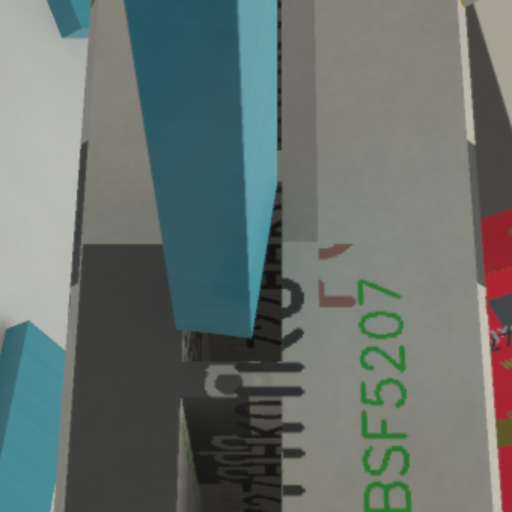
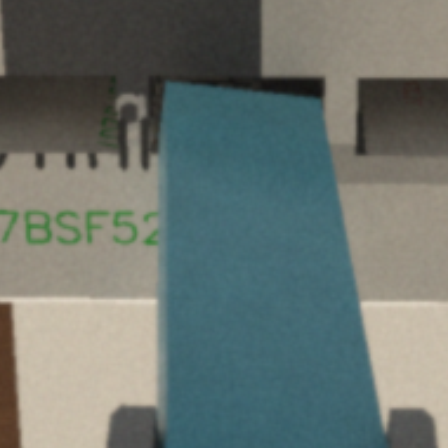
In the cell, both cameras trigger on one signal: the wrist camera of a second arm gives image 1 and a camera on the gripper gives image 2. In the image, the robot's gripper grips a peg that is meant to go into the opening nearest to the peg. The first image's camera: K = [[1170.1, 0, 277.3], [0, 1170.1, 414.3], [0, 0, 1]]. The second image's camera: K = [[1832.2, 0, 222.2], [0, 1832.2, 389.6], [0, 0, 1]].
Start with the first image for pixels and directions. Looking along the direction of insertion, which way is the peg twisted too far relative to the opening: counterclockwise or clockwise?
clockwise

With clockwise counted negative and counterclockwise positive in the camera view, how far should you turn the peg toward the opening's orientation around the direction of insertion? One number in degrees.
+8°

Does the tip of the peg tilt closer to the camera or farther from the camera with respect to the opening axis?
Closer

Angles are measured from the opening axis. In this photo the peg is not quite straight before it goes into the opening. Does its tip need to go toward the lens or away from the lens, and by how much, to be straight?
Away from the lens, 3°

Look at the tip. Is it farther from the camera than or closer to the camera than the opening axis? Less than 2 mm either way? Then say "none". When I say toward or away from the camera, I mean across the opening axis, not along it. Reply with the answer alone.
none

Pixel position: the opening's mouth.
[233, 268]

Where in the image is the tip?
[228, 254]

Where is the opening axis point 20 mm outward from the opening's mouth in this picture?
[223, 131]

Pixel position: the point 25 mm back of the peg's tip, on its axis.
[213, 47]

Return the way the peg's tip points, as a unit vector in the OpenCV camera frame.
[0.00, 0.42, 0.91]

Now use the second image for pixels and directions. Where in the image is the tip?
[239, 119]

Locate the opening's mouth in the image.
[236, 116]

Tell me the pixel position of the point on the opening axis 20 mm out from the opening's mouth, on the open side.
[231, 199]

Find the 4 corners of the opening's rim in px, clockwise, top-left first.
[148, 75], [325, 77], [323, 155], [150, 154]

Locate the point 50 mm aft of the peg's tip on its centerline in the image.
[261, 371]

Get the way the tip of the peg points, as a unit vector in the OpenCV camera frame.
[-0.03, -0.51, 0.86]

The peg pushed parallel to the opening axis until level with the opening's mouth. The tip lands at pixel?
[239, 112]

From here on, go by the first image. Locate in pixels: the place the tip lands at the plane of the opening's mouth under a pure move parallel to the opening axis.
[229, 265]
